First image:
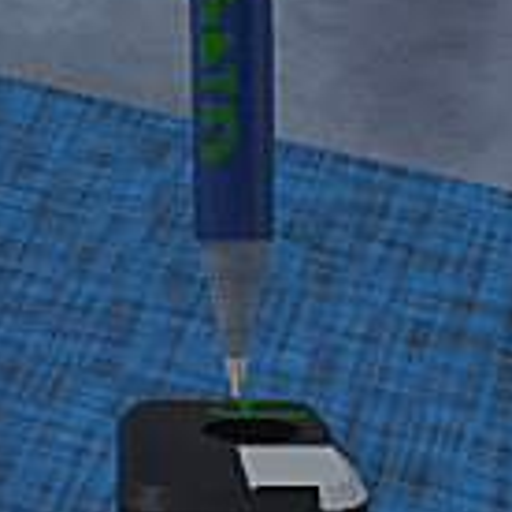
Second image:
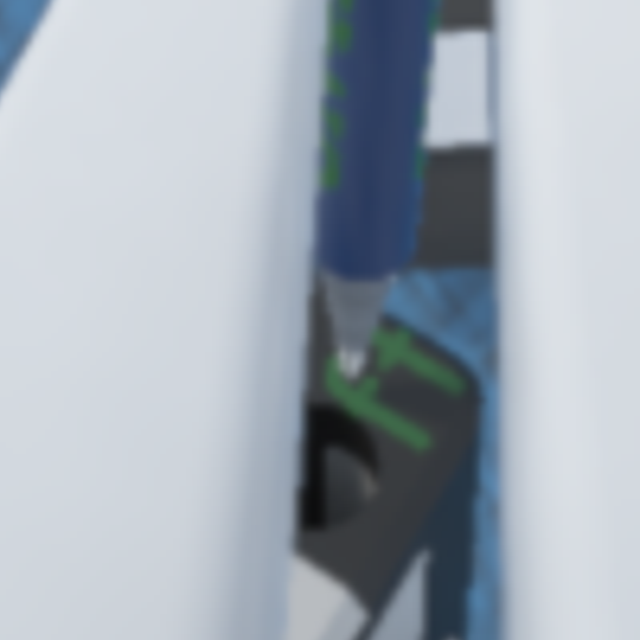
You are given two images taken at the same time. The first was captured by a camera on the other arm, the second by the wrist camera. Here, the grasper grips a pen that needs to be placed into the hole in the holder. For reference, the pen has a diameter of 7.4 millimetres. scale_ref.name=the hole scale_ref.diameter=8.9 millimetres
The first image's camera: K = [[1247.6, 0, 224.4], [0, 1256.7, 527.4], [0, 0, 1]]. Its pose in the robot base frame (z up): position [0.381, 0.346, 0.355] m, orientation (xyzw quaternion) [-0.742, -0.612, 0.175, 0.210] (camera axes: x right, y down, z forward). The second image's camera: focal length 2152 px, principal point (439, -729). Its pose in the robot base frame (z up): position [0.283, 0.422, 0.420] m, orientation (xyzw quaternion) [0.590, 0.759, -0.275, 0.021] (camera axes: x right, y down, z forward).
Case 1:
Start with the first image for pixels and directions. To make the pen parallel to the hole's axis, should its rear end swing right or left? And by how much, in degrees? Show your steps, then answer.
Leading end at (236, 394)
30 mm back along its center line: (232, 53)
If it were straight, that would be at (243, 49)
The difference has a component of 11.6 px left
At about 11.49 px/mm, that's 11.6 / 11.49 = 1.0 mm
Its rear end leans asin(1.0 / 30) = 2° that way, so its leading end points right
Final answer: 2° right
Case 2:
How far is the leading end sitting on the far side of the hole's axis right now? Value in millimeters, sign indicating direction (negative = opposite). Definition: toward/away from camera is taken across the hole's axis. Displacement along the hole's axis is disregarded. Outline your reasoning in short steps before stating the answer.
The first image: leading end at (236, 394), hole at (251, 429)
The second image: leading end at (349, 374), hole at (315, 464)
Let g be the gap along the axis, d the offset away from the first image's camera, and s the offset to the right in the first image
s ≈ -1.5 mm
In the first image it looks 3.2 mm out along the axis: 0.97 g + 0.26 d = 3.2
In the second image it looks 2.5 mm across the axis (right is positive): 0.64 d + 0.77 s = 2.5
Solving: g = 1.8 mm, d = 5.7 mm
Final answer: 5.7
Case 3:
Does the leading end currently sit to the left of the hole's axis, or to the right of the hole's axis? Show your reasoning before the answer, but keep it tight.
Leading end at (236, 394), hole at (251, 429)
Gap along the axis ≈ 1.8 mm
Pushed straight in, it lands at (236, 413)
Its miss has a component of 15.8 px left
Scale that way ≈ 10.88 px/mm
Offset = 15.8 / 10.88 = 1.5 mm
Final answer: left
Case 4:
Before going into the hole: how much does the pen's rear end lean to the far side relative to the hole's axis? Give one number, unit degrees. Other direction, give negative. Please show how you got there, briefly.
If it were straight, the pen would be seen about 77° from end-on
It's seen about 84° from end-on
Its rear end leans 84 - 77 = 7° to the far side, so its leading end points to the near side
Final answer: 7
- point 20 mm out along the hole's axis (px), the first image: (257, 198)
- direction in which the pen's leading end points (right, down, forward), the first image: [0.02, 0.98, 0.21]
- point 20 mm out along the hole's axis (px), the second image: (313, 296)
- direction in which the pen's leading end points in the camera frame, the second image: [-0.08, 0.90, 0.43]
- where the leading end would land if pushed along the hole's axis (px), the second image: (349, 389)
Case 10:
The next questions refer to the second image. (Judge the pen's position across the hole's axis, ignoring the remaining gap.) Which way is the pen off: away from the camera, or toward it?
away
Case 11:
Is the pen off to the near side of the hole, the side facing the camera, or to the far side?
far
